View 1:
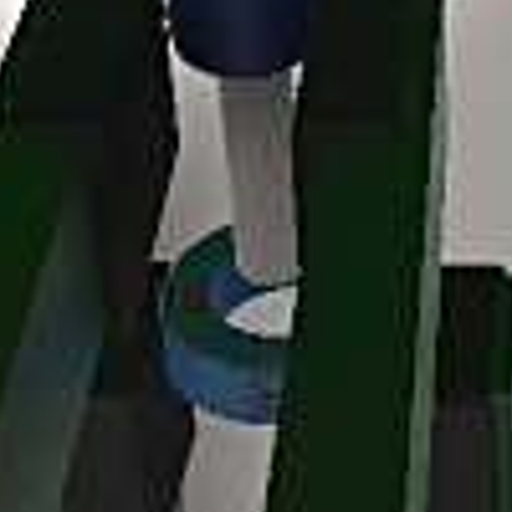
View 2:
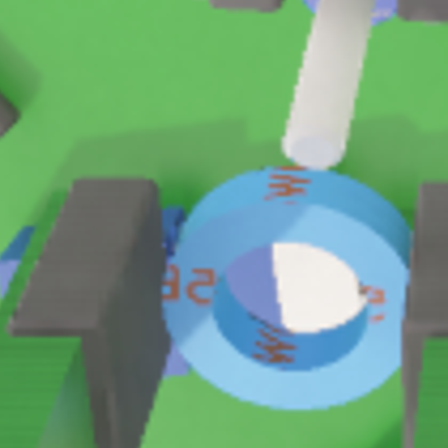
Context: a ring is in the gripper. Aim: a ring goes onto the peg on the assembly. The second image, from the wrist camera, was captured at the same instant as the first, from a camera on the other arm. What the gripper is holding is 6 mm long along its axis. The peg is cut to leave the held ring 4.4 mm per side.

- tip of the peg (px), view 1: (272, 264)
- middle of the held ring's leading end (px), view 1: (288, 283)
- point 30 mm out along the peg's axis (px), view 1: (292, 482)
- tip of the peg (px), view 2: (312, 152)
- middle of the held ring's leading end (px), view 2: (300, 269)
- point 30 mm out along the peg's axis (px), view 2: (255, 397)
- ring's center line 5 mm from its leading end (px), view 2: (292, 301)
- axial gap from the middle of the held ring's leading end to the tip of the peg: 9.6 mm
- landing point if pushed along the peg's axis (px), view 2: (315, 198)
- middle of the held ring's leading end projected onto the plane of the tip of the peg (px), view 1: (282, 210)
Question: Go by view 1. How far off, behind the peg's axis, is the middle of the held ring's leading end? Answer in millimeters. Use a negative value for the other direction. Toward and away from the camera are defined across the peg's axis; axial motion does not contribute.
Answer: 6.3
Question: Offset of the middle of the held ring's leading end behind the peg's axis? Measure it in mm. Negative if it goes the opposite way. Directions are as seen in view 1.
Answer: 6.3
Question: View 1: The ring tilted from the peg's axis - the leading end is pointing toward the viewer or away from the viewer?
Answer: away
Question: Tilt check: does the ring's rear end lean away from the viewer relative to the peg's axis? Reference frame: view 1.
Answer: no
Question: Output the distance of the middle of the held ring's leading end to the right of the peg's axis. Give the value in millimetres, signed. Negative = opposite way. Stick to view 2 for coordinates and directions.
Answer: 1.4
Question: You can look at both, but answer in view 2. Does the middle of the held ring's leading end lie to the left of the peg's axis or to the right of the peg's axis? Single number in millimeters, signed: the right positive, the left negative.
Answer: 1.4
